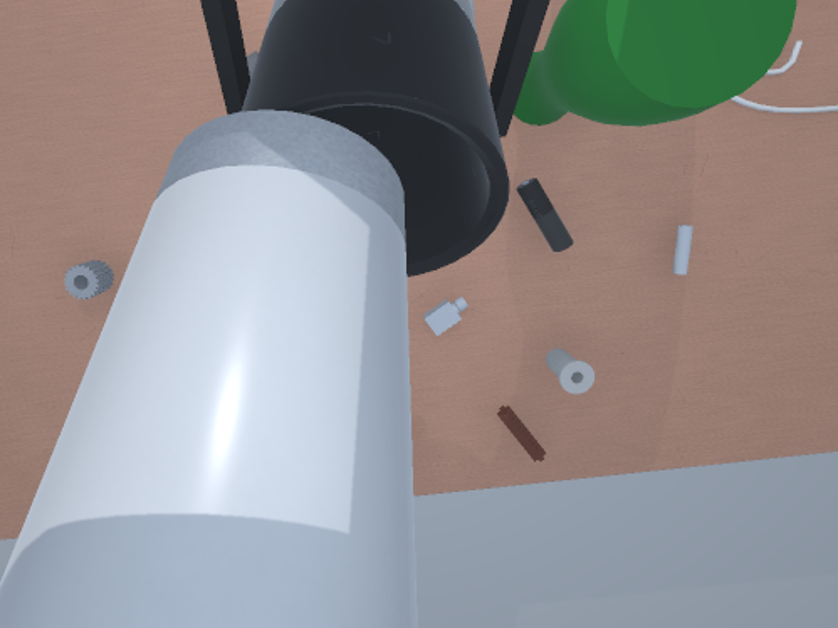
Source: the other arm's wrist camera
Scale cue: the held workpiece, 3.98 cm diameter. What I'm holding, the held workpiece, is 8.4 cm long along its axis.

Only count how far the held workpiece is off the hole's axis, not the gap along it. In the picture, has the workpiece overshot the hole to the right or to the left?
It has overshot to the left.
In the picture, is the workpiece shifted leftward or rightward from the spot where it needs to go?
It's shifted leftward.
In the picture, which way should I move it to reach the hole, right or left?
right
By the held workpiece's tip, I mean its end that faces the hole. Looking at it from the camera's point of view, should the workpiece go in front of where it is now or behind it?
behind
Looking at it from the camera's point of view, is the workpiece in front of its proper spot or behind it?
front
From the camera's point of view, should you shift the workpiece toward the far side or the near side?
The far side
